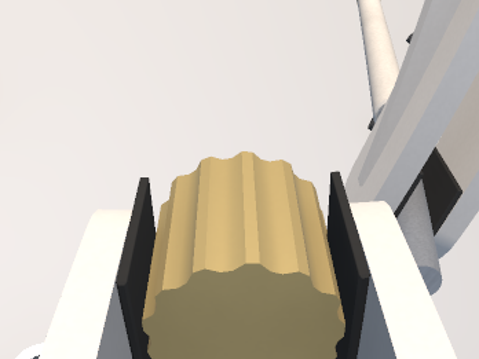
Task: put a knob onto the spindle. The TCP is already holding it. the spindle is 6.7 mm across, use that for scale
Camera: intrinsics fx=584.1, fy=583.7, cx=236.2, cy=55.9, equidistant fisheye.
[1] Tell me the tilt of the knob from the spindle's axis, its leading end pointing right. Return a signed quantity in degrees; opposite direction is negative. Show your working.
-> Leading end at (241, 220)
10 mm back along its center line: (243, 273)
If it were straight, that would be at (228, 272)
The difference has a component of 14.6 px right
At about 8.79 px/mm, that's 14.6 / 8.79 = 1.7 mm
Its back end leans asin(1.7 / 10) = 10° that way, so its leading end points left
Final answer: -10

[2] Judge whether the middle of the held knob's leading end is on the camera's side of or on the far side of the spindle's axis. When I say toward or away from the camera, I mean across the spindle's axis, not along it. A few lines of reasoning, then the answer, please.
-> Leading end at (241, 220), spindle at (419, 283)
Gap along the axis ≈ 4.5 mm
Pushed straight on, it lands at (246, 200)
Its miss has a component of 82.2 px towards the camera
Scale that way ≈ 5.55 px/mm
Offset = 82.2 / 5.55 = 14.8 mm
Final answer: camera's side
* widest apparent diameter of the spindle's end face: 46 px
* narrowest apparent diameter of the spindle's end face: 32 px
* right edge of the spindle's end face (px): (442, 282)
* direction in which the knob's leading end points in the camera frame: [-0.01, -0.37, 0.93]
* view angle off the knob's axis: 38°
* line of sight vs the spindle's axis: 44°
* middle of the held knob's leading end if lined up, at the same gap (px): (422, 304)
